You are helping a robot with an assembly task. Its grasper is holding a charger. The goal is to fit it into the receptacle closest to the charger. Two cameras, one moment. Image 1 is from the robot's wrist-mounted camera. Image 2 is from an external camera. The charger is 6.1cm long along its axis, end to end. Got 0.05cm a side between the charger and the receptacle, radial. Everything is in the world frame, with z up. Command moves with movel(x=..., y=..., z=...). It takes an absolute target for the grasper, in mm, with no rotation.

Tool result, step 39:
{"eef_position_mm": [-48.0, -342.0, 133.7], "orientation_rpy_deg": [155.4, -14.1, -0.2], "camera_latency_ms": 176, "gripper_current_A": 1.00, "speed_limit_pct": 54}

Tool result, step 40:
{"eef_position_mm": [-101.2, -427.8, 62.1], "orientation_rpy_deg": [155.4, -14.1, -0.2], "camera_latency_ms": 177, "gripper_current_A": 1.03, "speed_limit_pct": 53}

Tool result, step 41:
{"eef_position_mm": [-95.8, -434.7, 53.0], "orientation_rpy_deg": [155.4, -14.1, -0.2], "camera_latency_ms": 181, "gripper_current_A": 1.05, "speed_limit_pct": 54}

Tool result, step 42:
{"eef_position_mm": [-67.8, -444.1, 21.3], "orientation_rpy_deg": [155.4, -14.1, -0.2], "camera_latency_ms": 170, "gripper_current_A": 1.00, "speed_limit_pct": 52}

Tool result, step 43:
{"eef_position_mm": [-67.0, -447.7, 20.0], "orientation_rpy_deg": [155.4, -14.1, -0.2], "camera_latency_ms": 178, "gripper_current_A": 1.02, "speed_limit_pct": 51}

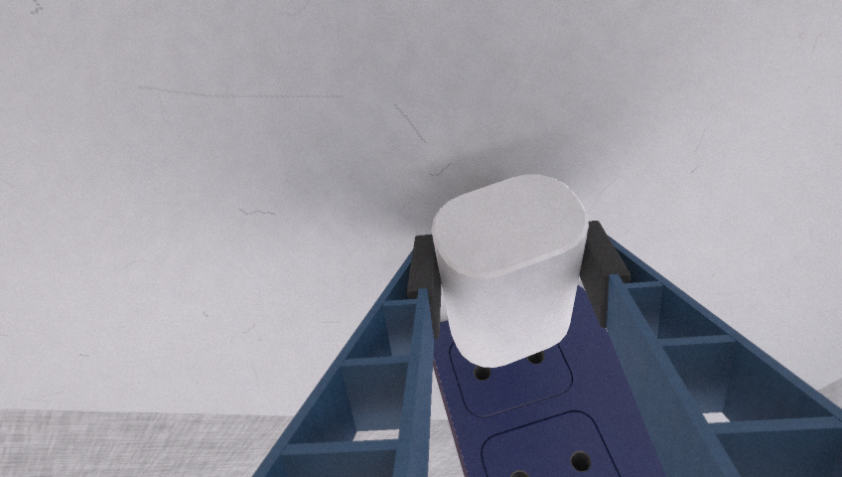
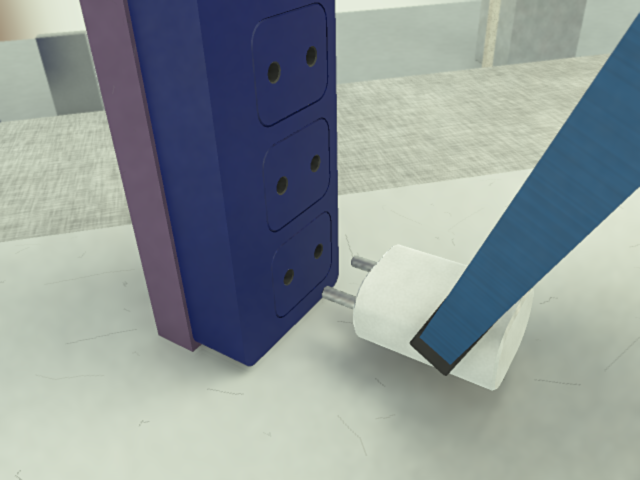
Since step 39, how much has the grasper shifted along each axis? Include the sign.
[-19.0, -105.7, -113.7]
